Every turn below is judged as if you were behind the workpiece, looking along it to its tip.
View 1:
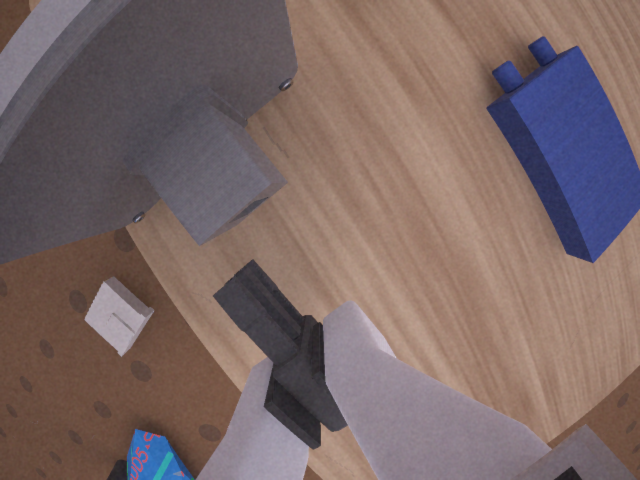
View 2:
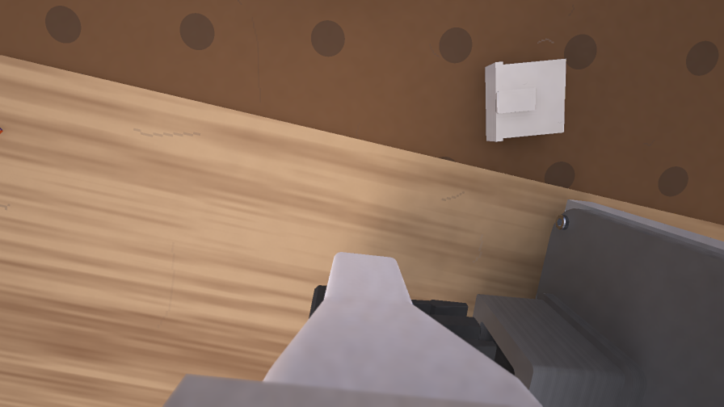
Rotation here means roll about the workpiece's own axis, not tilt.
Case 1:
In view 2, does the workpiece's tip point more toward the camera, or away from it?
Away
